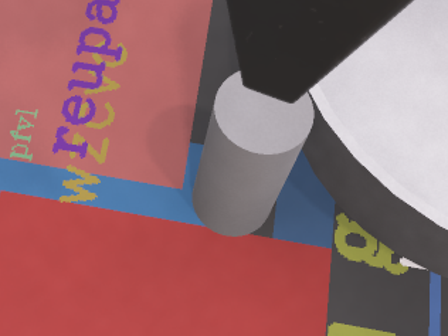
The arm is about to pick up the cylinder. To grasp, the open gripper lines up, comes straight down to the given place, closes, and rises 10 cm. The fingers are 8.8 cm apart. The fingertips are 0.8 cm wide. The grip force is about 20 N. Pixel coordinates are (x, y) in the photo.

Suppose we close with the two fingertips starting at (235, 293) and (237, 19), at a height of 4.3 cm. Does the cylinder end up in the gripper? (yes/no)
yes
